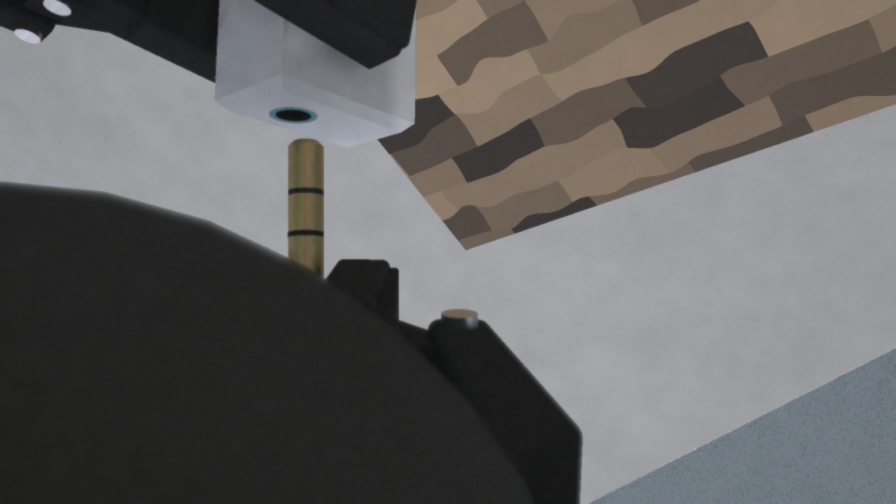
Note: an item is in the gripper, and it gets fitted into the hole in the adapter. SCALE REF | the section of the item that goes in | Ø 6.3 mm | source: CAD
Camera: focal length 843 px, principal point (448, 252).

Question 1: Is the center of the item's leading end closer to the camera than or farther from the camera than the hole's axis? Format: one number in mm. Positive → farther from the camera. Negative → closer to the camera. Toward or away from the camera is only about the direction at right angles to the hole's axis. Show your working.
Tip at (305, 141), hole at (293, 115)
Gap along the axis ≈ 6.2 mm
Pushed straight in, it lands at (306, 108)
Its miss has a component of 7.7 px closer to the camera
Scale that way ≈ 1.83 px/mm
Offset = 7.7 / 1.83 = 4.2 mm
Answer: -4.2
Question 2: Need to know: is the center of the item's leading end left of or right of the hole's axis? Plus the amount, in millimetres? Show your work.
Tip at (305, 141), hole at (293, 115)
Gap along the axis ≈ 6.2 mm
Pushed straight in, it lands at (306, 108)
Its miss has a component of 13.3 px right
Scale that way ≈ 5.54 px/mm
Offset = 13.3 / 5.54 = 2.4 mm
Answer: 2.4 mm right
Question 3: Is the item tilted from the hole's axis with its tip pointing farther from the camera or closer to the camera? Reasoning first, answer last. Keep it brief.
Tip at (305, 141)
20 mm back along its center line: (306, 251)
If it were straight, that would be at (302, 250)
The difference has a component of 1.1 px farther from the camera
At about 1.0 px/mm, that's 1.1 / 1.0 = 1.1 mm
Its tail end leans asin(1.1 / 20) = 3° that way, so its tip points closer to the camera
Answer: Closer
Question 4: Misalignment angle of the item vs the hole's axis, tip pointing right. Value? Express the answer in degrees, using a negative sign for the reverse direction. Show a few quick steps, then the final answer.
Tip at (305, 141)
20 mm back along its center line: (306, 251)
If it were straight, that would be at (302, 250)
The difference has a component of 3.5 px right
At about 5.75 px/mm, that's 3.5 / 5.75 = 0.6 mm
Its tail end leans asin(0.6 / 20) = 2° that way, so its tip points left
Answer: -2
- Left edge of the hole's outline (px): (275, 114)
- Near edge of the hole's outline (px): (293, 109)
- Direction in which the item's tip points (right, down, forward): [-0.02, -0.99, 0.12]
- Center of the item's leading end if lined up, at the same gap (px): (292, 147)
